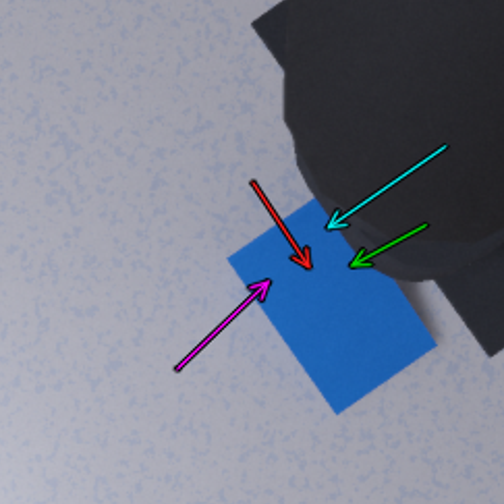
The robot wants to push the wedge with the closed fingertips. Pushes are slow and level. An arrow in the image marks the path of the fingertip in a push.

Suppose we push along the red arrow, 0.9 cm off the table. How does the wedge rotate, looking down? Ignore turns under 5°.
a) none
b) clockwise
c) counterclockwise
a
